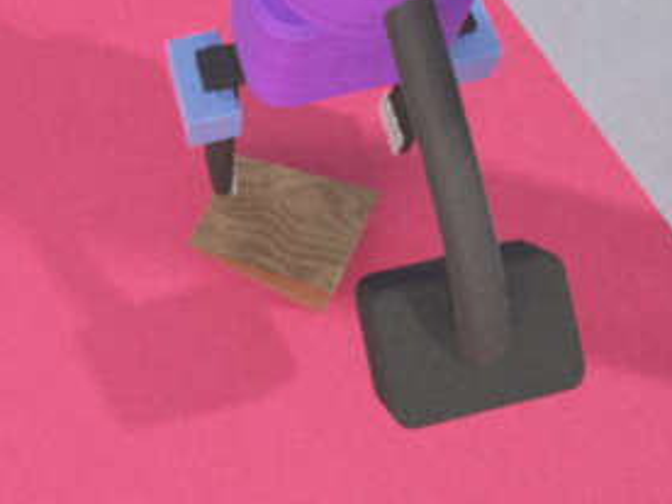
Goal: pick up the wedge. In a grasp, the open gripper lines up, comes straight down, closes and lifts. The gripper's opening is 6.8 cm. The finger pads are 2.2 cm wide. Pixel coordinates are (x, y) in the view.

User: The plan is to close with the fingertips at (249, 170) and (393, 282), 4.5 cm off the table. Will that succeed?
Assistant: No
